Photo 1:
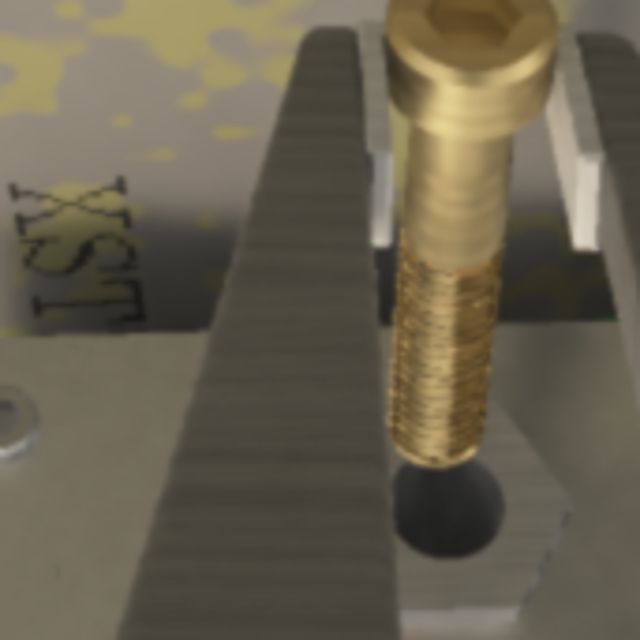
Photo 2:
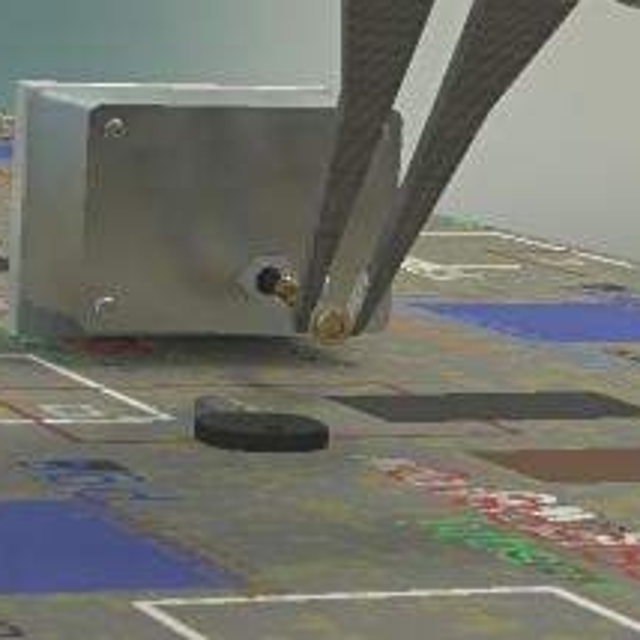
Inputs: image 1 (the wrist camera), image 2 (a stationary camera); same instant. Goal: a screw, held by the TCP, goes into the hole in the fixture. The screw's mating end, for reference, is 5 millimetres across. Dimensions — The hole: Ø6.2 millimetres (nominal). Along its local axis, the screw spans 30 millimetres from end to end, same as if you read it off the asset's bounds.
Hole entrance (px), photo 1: [445, 504]
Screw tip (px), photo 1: [435, 429]
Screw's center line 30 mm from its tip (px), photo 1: [471, 21]
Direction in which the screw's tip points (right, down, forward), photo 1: [-0.01, 0.76, 0.66]
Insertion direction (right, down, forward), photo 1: [-0.01, 0.65, 0.76]
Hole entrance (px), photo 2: [269, 281]
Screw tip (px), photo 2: [285, 287]
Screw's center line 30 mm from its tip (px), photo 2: [334, 327]
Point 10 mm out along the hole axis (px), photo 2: [285, 287]
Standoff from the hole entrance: 7.6 mm
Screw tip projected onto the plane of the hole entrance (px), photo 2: [273, 283]
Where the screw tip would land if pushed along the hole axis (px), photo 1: [425, 498]
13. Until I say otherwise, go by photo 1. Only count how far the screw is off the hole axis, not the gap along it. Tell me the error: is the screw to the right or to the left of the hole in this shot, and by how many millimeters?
To the left, 1.1 millimeters
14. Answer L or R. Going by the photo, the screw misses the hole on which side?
L
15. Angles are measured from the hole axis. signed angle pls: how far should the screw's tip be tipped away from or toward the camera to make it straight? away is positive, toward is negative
+8°
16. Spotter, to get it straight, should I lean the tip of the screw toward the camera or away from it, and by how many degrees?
Away from the camera, 8°
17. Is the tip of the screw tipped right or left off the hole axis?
Right
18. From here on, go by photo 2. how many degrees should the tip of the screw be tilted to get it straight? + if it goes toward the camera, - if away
-3°
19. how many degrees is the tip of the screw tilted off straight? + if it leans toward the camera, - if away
+3°
